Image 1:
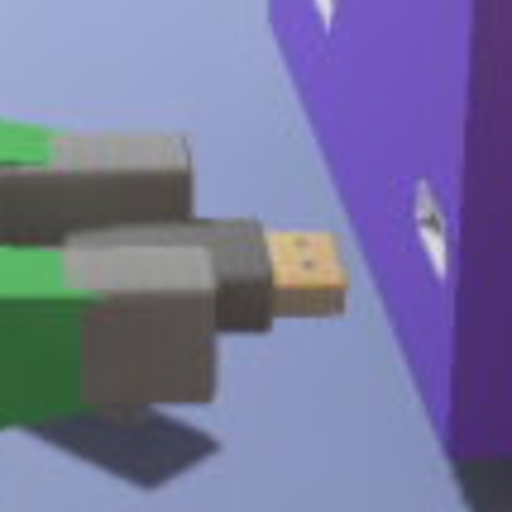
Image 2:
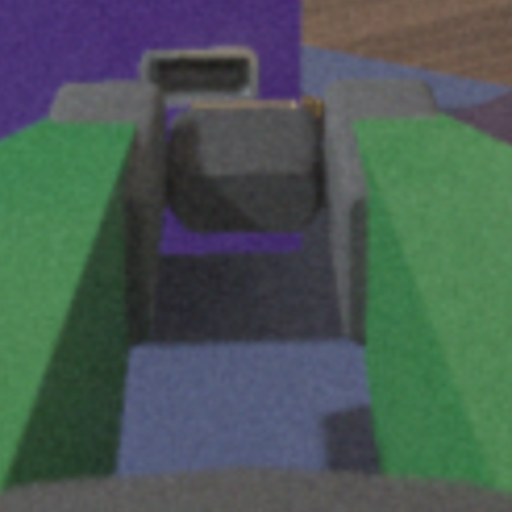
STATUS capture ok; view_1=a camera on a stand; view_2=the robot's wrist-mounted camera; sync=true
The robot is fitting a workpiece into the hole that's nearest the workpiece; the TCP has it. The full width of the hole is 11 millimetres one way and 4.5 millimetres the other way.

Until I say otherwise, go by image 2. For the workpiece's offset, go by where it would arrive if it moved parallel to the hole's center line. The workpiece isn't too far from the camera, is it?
Yes, it is.
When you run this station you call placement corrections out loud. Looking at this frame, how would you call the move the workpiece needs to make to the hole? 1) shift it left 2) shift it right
1
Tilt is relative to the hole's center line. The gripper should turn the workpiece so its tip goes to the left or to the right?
So the tip goes to the left.
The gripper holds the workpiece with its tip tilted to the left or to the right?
The tip is tilted to the right.
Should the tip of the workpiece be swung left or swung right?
It should be swung left.
